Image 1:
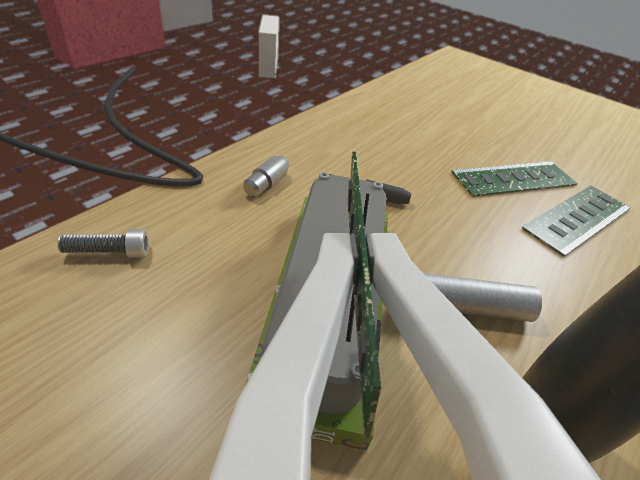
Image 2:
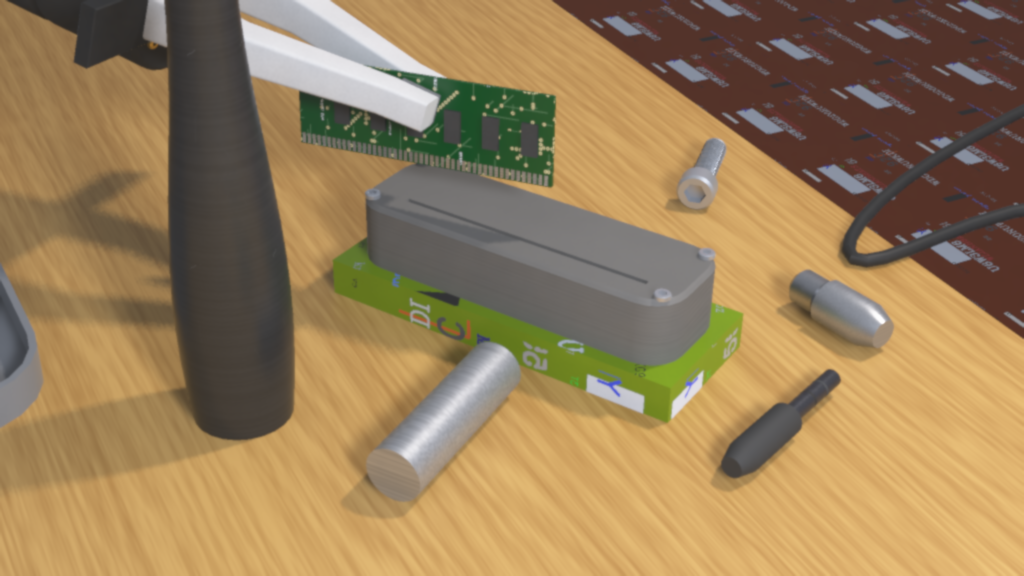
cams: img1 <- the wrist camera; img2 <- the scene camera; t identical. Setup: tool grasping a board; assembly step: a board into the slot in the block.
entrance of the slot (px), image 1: (359, 254)
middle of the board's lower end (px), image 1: (356, 300)
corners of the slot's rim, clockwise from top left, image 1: (365, 195), (369, 196), (351, 337), (346, 336)
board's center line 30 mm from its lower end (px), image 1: (362, 242)
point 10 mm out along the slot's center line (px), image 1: (363, 238)
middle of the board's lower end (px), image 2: (423, 163)
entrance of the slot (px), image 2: (522, 239)
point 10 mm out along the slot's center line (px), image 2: (522, 213)
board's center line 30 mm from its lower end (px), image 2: (422, 79)
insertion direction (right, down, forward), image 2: [-0.01, 0.84, 0.54]
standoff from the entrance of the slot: 16.2 mm
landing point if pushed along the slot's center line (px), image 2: (424, 205)
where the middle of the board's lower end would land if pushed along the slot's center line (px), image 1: (349, 326)
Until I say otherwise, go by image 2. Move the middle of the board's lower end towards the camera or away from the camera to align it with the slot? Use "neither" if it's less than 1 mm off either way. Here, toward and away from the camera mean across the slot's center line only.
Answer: towards
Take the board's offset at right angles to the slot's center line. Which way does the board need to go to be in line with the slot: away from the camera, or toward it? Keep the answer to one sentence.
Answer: It needs to go toward the camera.
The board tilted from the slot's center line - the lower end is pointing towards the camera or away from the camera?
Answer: towards
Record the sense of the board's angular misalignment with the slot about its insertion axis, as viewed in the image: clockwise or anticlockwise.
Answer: anticlockwise
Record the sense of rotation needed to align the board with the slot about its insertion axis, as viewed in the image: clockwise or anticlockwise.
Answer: clockwise
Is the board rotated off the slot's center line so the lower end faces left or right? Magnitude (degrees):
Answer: 0 degrees
